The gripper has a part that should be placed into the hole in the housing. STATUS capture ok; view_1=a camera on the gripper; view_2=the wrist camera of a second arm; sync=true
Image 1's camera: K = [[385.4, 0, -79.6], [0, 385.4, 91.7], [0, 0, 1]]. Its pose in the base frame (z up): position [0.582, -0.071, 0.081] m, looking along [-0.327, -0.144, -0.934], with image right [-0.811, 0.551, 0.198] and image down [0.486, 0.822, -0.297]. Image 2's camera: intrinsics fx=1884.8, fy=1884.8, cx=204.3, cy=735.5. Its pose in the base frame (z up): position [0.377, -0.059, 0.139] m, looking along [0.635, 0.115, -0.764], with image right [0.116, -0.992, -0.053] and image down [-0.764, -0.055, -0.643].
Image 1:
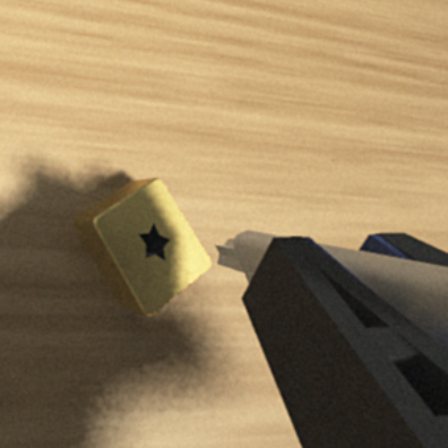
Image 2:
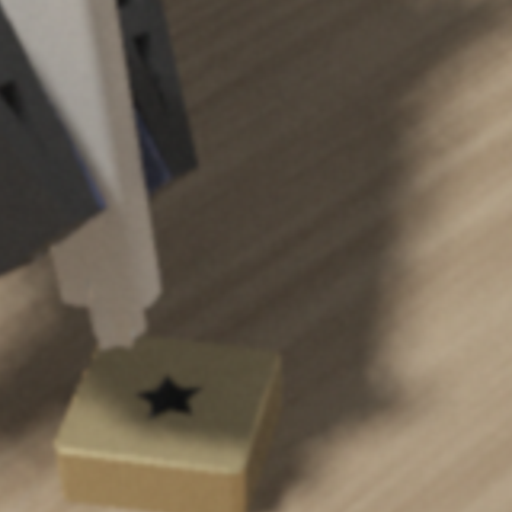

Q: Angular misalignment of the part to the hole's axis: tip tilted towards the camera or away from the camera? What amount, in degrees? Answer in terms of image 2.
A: 8° towards
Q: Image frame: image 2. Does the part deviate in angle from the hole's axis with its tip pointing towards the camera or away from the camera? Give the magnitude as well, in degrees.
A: 8° towards
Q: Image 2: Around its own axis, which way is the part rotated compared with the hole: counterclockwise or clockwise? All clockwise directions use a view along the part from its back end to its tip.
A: Clockwise
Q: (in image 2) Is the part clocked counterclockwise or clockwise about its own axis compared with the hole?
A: Clockwise
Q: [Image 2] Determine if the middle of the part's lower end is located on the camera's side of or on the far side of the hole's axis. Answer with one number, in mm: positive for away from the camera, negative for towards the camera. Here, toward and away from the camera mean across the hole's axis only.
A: -3
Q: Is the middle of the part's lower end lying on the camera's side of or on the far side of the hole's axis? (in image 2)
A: Camera's side
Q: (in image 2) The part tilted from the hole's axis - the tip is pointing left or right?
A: Right
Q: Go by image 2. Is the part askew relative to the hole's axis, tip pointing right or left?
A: Right
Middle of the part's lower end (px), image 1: (226, 253)
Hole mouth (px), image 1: (154, 243)
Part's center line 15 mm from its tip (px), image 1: (322, 279)
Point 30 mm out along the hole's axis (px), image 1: (326, 258)
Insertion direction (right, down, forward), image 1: [-0.20, 0.30, 0.93]
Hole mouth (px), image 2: (169, 398)
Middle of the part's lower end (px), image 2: (119, 337)
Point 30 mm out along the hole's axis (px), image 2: (147, 152)
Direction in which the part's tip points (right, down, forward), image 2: [0.13, 0.73, 0.67]
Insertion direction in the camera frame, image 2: [0.05, 0.64, 0.76]
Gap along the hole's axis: 11 mm
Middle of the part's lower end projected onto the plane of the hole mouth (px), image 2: (128, 419)
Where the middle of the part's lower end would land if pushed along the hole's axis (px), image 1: (177, 248)
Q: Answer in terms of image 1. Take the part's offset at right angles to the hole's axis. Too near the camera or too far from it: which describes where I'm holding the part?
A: Too far from it.
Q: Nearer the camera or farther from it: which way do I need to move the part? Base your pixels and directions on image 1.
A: Nearer the camera.
